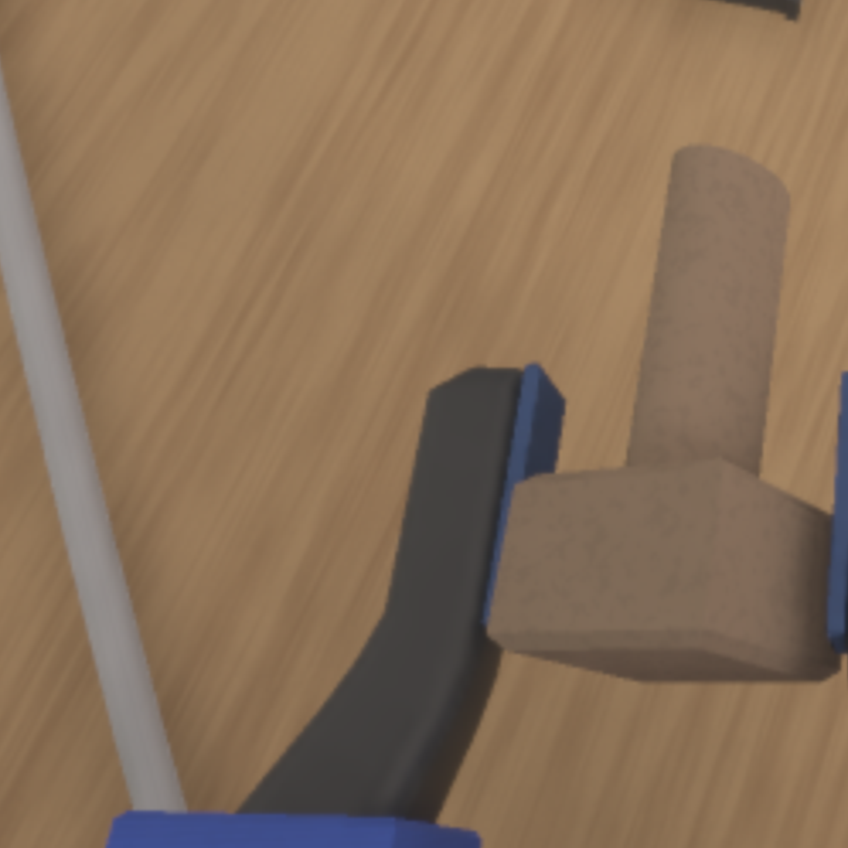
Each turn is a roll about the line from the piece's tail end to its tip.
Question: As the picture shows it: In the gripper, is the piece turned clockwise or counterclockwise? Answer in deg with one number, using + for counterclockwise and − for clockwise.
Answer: 25
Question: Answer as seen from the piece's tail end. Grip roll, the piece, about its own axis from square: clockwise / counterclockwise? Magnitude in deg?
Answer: 25° counterclockwise
